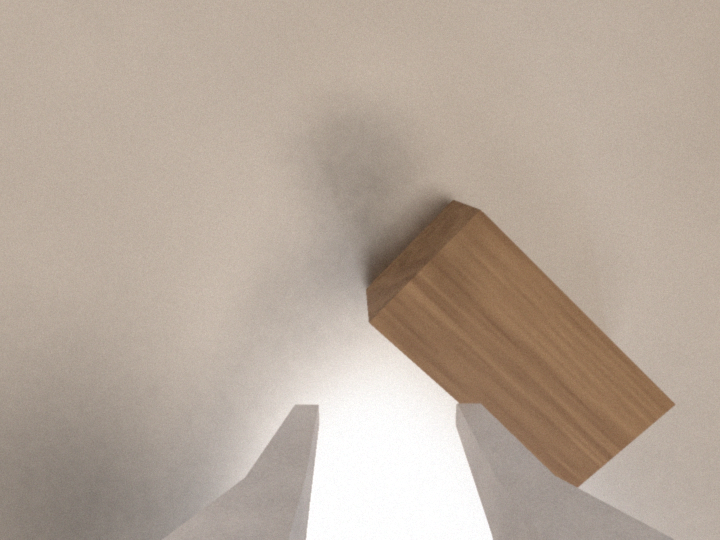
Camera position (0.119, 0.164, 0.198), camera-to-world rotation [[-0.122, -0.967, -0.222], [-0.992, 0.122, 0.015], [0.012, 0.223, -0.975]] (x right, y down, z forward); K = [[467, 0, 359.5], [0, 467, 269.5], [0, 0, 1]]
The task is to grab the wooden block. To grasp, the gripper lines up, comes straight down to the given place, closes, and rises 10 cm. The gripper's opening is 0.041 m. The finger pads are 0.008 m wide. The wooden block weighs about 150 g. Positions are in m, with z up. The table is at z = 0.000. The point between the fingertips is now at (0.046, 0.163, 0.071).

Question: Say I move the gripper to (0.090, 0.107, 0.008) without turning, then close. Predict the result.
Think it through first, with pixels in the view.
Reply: Open fingertips: (450, 219) and (550, 219)
Their height above the table: 0.008 m
Way in: a finger hits the wooden block at (472, 240).
Answer: A finger hits the wooden block on the way in.
